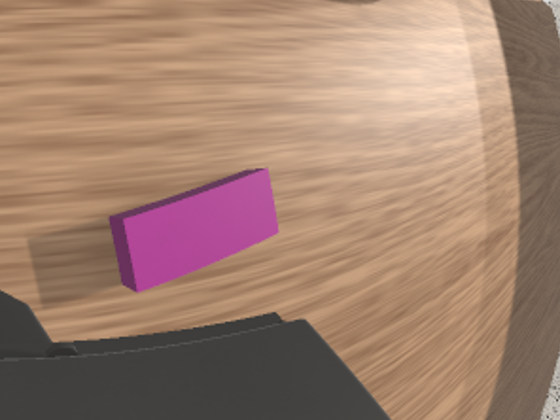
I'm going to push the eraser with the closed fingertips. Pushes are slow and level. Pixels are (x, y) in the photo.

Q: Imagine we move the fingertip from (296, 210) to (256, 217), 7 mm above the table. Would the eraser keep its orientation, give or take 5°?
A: Yes.

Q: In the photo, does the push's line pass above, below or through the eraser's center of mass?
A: Through it

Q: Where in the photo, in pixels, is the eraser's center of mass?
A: (199, 226)

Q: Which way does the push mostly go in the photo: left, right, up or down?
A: left
